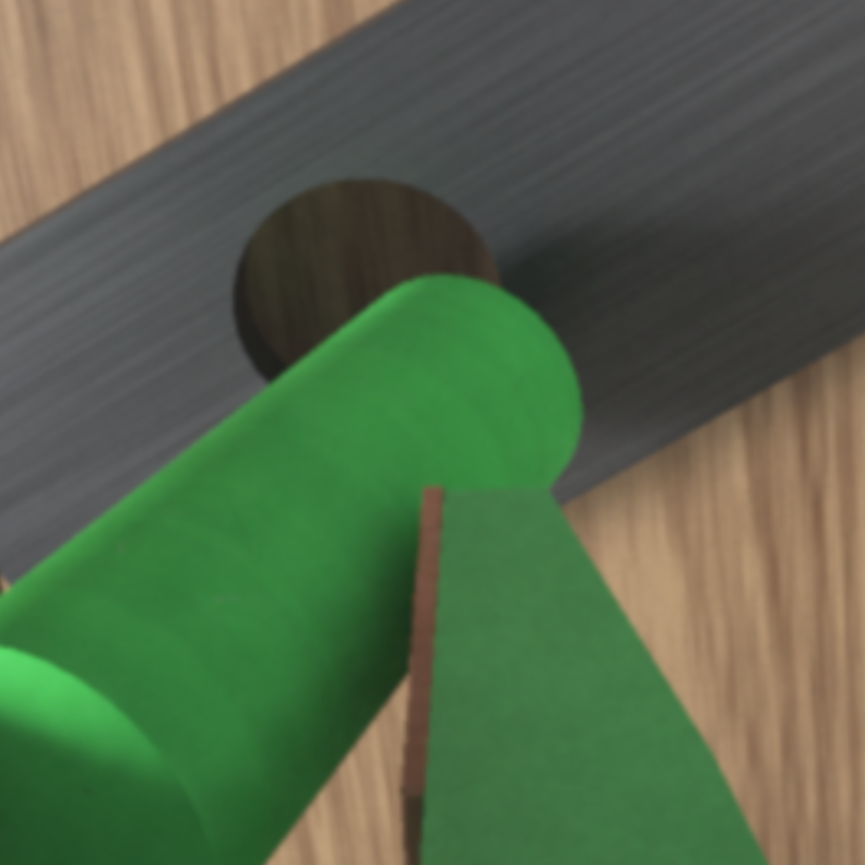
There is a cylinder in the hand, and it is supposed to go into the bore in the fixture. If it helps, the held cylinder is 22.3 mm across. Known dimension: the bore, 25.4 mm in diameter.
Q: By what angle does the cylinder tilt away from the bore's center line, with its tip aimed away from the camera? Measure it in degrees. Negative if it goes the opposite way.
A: -7
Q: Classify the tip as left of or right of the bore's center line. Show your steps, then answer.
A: Tip at (465, 391), bore at (368, 305)
Gap along the axis ≈ 10.0 mm
Pushed straight in, it lands at (468, 346)
Its miss has a component of 104.8 px right
Scale that way ≈ 10.53 px/mm
Offset = 104.8 / 10.53 = 10.0 mm
=> right
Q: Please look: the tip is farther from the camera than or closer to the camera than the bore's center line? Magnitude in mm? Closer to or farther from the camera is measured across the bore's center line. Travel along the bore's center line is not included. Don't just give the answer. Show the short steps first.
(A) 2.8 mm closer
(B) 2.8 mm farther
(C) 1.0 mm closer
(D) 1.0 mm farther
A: Tip at (465, 391), bore at (368, 305)
Gap along the axis ≈ 10.0 mm
Pushed straight in, it lands at (468, 346)
Its miss has a component of 26.9 px farther from the camera
Scale that way ≈ 9.68 px/mm
Offset = 26.9 / 9.68 = 2.8 mm
=> B
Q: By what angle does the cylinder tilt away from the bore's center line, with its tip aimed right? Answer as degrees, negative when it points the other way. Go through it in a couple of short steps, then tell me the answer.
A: Tip at (465, 391)
50 mm back along its center line: (72, 790)
If it were straight, that would be at (439, 797)
The difference has a component of 371.7 px left
At about 18.54 px/mm, that's 371.7 / 18.54 = 20.0 mm
Its tail end leans asin(20.0 / 50) = 24° that way, so its tip points right
=> 24
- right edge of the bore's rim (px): (500, 323)
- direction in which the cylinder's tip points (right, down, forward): [0.33, -0.31, 0.89]
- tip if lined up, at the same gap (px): (357, 348)
